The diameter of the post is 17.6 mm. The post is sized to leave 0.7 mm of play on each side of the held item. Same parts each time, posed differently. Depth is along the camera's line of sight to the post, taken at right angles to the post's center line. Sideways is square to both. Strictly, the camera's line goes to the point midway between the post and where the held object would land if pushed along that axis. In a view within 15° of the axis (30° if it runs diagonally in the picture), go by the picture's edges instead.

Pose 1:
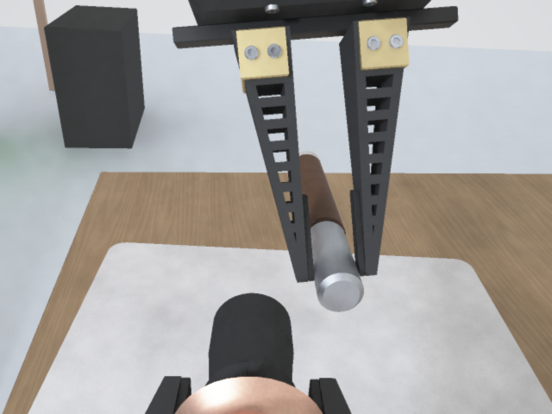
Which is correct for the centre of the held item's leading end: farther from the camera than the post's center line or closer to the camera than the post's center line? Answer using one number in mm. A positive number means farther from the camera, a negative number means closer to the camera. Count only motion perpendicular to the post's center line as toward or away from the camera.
-11
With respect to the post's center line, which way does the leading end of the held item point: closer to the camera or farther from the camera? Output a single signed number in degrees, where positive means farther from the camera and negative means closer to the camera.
3
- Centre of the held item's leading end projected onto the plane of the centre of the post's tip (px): (252, 283)

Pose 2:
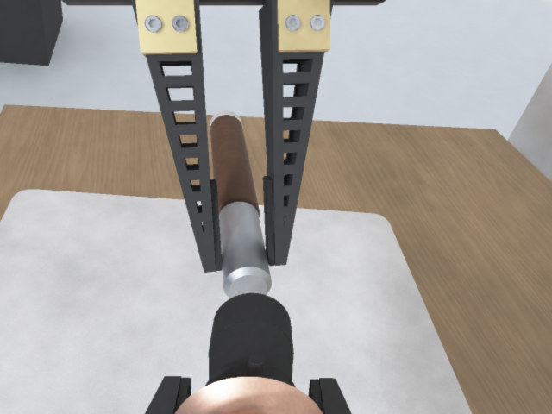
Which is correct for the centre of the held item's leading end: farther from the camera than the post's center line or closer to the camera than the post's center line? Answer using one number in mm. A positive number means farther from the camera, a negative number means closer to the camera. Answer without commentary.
-5
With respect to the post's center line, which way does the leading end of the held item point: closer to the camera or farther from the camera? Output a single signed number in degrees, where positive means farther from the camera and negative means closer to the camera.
12
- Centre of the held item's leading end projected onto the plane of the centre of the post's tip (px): (245, 278)

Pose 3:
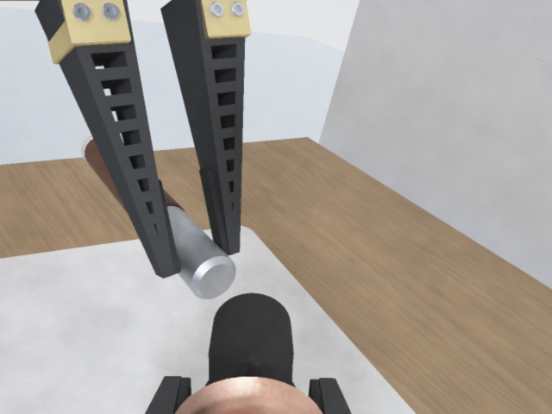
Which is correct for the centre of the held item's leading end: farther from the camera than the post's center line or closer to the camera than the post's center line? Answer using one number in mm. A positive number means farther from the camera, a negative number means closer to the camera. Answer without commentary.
2
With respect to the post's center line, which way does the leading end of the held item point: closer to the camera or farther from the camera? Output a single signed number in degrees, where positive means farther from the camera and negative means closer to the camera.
23
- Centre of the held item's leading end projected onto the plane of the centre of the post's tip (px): (217, 285)
